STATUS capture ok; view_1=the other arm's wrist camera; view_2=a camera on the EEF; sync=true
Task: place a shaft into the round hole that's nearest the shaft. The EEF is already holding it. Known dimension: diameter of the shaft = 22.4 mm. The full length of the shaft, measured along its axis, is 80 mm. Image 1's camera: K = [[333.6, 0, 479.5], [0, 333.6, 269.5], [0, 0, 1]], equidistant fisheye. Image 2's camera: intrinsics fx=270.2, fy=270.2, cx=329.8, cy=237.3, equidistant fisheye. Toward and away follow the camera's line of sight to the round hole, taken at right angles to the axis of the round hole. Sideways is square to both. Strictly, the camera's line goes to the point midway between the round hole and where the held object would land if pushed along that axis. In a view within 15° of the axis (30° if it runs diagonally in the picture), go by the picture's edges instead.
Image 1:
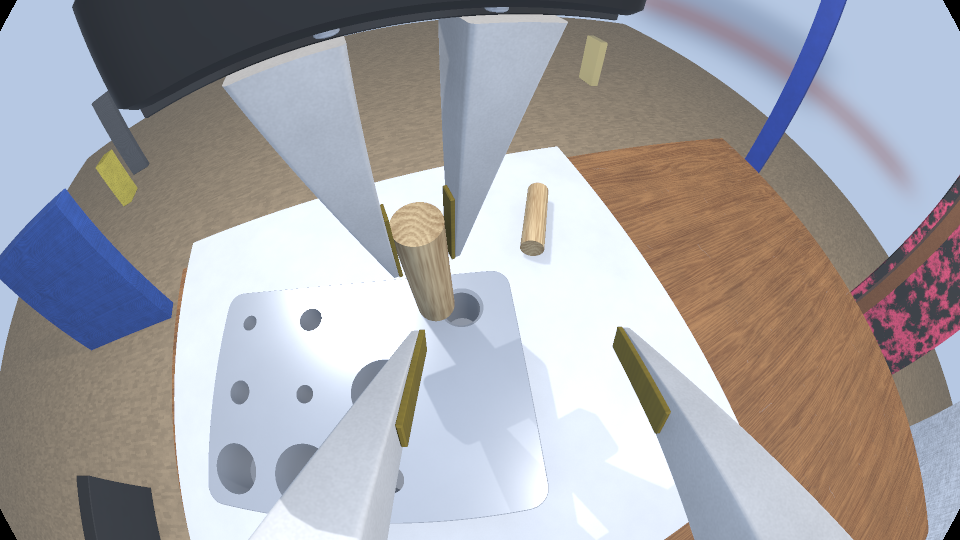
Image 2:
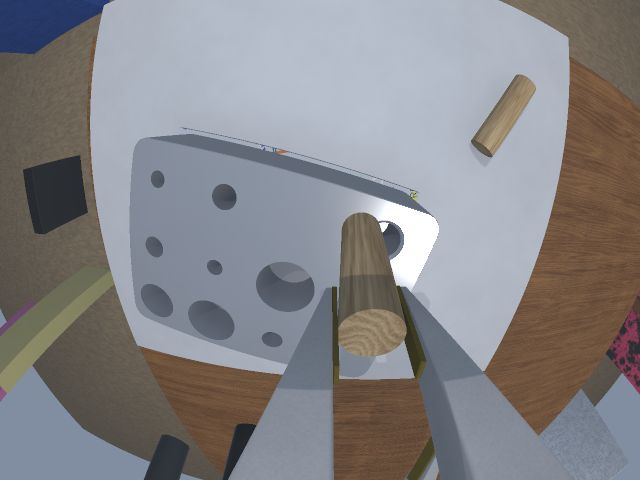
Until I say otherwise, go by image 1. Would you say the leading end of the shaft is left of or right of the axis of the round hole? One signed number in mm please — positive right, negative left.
-15
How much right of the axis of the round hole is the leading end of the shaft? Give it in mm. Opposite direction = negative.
-15
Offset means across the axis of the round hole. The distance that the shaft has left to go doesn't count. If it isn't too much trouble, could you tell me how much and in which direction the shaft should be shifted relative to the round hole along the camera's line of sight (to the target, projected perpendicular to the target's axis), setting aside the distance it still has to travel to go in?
3 mm toward the camera
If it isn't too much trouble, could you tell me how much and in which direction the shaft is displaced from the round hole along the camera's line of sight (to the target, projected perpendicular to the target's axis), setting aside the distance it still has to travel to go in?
3 mm away from the camera
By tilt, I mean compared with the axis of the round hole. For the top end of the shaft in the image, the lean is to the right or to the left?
left
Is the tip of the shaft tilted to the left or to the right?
The tip is tilted to the right.
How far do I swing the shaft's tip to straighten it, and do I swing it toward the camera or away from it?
4.7°, toward the camera
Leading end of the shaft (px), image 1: (436, 304)
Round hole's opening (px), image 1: (461, 307)
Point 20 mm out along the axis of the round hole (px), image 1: (461, 290)
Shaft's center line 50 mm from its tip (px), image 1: (425, 262)
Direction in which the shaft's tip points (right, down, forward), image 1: [-0.01, 0.49, 0.87]
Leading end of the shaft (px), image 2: (361, 230)
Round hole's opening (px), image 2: (383, 241)
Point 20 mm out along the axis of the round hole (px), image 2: (389, 256)
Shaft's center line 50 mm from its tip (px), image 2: (366, 281)
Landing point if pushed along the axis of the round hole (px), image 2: (361, 230)
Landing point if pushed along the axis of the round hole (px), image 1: (436, 304)
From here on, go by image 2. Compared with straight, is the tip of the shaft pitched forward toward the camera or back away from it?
The tip is pitched forward toward the camera.
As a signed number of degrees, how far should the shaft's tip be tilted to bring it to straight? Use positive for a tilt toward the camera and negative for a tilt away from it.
-2.6°
